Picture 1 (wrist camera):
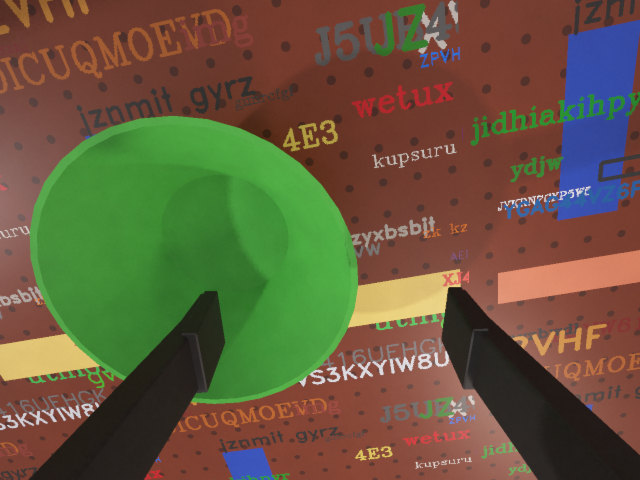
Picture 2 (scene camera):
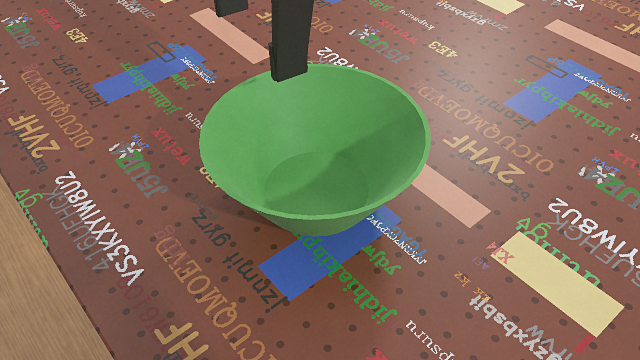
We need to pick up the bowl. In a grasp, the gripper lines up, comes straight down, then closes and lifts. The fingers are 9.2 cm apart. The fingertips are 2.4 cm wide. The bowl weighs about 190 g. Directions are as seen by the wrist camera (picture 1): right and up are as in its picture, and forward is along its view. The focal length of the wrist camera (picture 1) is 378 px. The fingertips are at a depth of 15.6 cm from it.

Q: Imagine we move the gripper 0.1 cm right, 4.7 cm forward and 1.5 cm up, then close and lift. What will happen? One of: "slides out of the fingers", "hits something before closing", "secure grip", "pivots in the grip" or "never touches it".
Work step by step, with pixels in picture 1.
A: Open fingertips: [246, 272] and [417, 269]
Their height above the table: 5.8 cm
Way in: clear.
The fingers overlap it by 0.9 cm from their tips.
Width at the pads: 1.0 cm
Once gripped, the pads press on it about 15° from head-on.
Weight: about 190 g
Center of mass: [215, 253], 8.0 cm horizontally from the middle of where it's gripped
That's more twist than the pads can resist.
Answer: pivots in the grip

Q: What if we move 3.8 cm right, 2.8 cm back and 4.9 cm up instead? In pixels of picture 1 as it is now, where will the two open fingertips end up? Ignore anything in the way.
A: [311, 191] and [583, 186]

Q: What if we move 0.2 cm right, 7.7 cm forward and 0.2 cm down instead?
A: [256, 295] and [405, 293]
